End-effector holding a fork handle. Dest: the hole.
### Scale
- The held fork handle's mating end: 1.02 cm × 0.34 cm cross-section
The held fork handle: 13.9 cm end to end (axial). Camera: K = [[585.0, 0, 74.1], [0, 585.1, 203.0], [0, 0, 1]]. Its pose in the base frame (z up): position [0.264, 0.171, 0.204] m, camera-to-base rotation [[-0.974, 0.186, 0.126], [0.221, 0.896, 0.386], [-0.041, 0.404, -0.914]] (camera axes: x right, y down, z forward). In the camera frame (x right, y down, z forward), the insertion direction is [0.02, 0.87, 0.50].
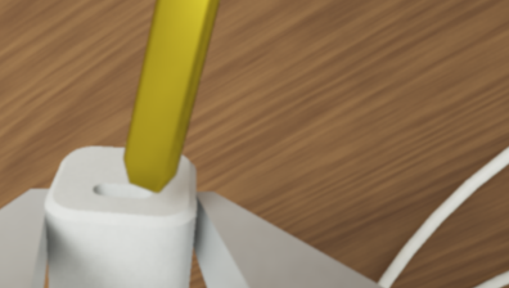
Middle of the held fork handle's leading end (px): (144, 187)
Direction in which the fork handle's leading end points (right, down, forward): [-0.17, 0.91, 0.38]
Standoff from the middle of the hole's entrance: 7 mm
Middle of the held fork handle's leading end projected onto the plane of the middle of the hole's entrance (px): (142, 221)
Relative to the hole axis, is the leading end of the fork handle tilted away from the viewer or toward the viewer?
Toward
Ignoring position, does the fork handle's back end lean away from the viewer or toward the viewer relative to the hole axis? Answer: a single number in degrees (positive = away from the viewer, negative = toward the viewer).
8
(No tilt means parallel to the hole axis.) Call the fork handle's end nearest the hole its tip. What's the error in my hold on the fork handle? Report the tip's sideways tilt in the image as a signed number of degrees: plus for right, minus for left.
-10°
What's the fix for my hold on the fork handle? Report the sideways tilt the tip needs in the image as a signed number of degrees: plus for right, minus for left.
10°
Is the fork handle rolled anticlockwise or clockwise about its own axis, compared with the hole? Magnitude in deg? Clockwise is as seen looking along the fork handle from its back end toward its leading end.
Clockwise, 24°
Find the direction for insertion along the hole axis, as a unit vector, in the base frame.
[0.21, 0.97, -0.11]
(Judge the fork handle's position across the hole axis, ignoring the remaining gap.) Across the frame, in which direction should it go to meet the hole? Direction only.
left
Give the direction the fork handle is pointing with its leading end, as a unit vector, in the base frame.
[0.38, 0.93, 0.02]
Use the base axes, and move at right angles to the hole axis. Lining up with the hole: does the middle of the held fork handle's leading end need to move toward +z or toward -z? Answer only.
-z
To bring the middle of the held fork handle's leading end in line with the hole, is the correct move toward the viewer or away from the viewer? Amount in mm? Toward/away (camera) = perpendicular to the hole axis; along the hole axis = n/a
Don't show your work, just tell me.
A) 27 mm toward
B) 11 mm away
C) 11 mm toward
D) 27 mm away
B
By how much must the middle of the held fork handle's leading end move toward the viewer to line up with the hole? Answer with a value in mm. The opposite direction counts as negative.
-11
